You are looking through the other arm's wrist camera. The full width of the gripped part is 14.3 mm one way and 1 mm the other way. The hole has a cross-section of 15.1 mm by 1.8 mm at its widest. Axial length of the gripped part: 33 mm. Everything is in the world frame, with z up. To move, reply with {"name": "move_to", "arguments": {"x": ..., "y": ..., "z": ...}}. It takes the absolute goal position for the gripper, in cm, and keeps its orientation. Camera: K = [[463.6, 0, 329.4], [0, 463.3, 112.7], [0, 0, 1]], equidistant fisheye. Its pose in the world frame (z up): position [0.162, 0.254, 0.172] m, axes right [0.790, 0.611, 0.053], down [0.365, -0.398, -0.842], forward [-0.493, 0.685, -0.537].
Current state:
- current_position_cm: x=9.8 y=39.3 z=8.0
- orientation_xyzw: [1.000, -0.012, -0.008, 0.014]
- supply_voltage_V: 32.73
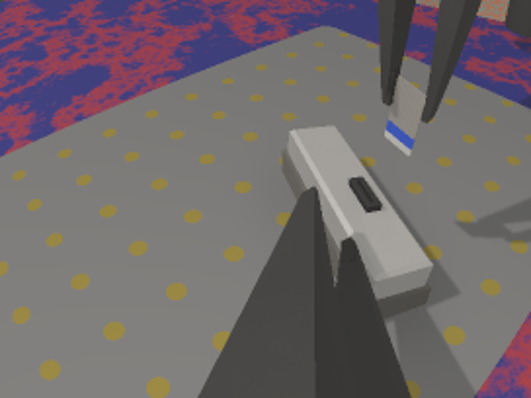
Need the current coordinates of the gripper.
x=9.8 y=39.3 z=8.0
